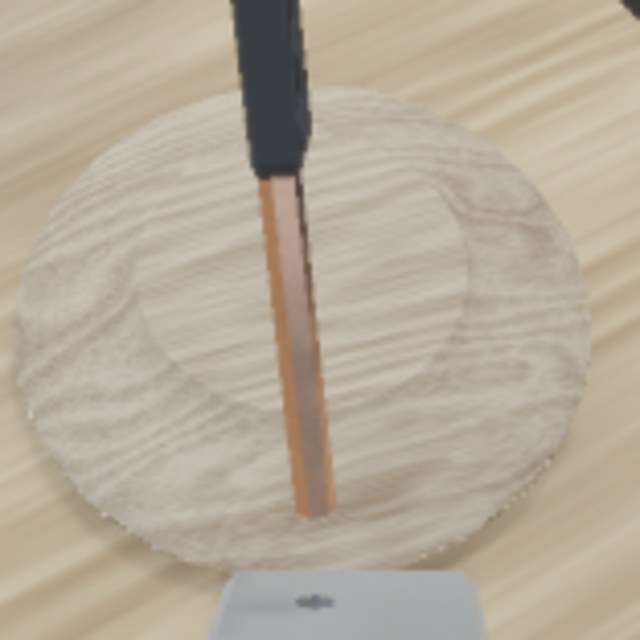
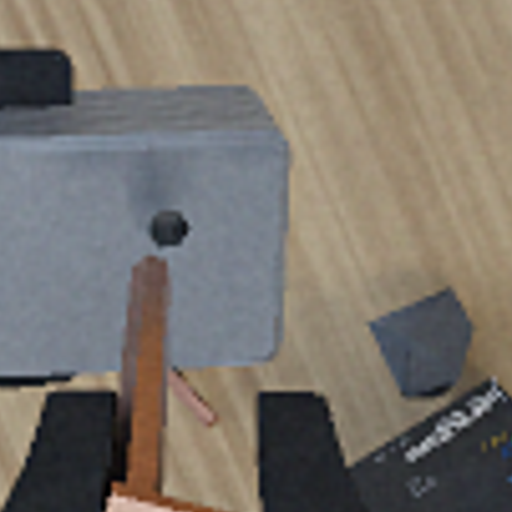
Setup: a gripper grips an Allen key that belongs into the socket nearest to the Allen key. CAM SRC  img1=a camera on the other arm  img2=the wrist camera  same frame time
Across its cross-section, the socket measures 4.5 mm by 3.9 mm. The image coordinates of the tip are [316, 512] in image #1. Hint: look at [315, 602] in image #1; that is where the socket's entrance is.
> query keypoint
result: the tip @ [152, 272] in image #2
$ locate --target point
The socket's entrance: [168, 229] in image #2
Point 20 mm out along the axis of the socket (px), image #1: [314, 401]
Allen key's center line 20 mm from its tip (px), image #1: [293, 307]
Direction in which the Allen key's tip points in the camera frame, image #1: [0.10, 0.93, 0.34]
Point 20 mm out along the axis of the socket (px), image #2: [199, 313]
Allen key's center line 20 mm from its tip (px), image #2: [146, 347]
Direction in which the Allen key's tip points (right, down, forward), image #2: [0.07, -0.21, 0.97]
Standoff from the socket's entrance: 9.9 mm
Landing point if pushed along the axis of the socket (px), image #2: [139, 233]
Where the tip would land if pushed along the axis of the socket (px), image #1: [317, 611]
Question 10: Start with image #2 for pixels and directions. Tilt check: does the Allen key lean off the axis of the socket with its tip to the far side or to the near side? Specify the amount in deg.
8° to the far side
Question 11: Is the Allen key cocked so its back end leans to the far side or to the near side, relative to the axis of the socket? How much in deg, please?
8° to the near side
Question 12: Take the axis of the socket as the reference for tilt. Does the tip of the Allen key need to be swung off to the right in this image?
No.
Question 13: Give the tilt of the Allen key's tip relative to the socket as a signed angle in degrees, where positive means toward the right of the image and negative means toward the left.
+7°
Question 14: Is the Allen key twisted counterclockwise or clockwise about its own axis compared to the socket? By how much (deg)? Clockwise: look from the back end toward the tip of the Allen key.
Can't tell exactly from this view: probably between 31° clockwise and 1° clockwise. A closer look or another angle would help.
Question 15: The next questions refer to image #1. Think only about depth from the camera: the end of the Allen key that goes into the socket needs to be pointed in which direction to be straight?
Toward the camera
